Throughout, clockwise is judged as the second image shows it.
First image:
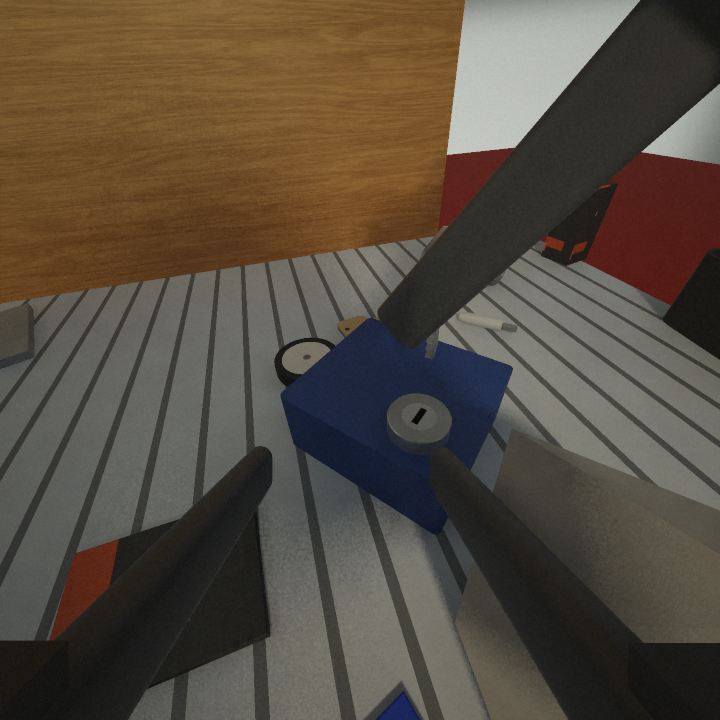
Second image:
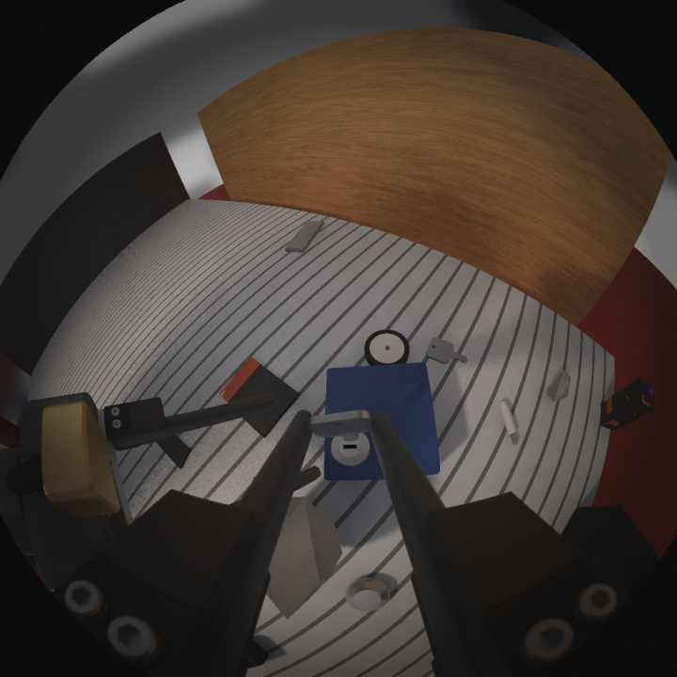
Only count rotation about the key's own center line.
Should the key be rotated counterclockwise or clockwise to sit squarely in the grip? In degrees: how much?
clockwise, 6 degrees
